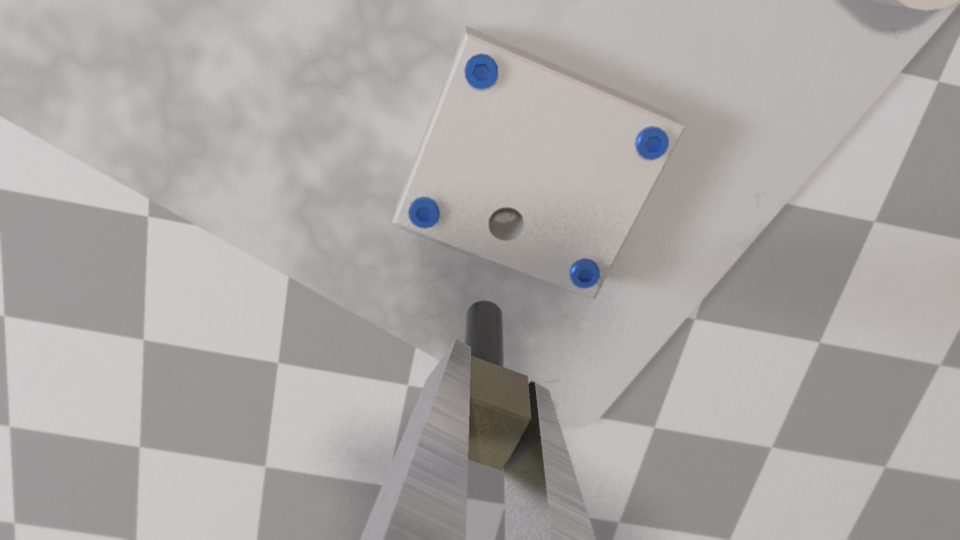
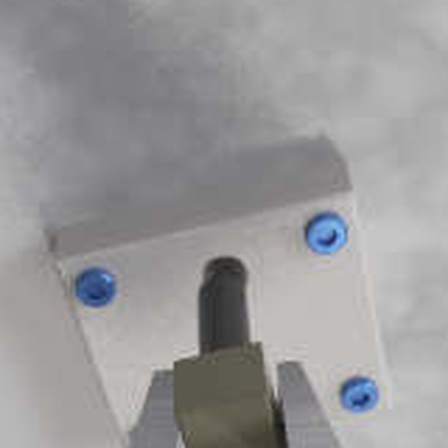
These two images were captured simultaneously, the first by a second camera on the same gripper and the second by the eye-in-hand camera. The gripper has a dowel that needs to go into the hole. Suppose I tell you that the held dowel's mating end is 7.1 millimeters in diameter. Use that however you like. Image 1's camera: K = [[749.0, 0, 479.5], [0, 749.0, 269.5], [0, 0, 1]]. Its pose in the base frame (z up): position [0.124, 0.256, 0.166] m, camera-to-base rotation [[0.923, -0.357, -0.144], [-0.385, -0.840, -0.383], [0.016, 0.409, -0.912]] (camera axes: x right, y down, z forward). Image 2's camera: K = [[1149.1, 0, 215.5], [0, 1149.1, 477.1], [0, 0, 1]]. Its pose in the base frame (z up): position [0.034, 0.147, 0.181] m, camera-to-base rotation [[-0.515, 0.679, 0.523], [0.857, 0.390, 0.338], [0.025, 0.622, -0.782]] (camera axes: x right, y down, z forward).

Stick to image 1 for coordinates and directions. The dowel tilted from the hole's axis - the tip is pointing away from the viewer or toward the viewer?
toward
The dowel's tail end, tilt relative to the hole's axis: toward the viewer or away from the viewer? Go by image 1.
away
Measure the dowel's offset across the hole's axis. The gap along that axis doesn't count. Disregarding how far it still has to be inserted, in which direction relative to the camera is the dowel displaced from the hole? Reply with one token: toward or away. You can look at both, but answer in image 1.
away
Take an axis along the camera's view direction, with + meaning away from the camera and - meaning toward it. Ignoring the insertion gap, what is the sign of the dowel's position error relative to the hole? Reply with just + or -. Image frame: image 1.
+
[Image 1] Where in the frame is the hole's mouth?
(506, 224)
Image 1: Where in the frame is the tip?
(484, 314)
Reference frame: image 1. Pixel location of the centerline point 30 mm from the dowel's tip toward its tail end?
(483, 408)
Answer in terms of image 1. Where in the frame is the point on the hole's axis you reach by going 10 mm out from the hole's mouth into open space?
(508, 241)
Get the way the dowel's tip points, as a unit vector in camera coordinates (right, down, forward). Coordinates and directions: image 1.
[0.01, -0.44, 0.90]
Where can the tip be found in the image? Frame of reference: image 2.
(221, 295)
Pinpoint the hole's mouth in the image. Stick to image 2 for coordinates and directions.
(224, 277)
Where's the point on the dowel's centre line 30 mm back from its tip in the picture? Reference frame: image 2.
(229, 409)
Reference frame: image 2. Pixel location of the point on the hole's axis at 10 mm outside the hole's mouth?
(226, 308)
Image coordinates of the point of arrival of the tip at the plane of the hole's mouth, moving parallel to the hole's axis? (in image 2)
(217, 217)
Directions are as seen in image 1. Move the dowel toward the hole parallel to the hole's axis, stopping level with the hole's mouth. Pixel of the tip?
(481, 263)
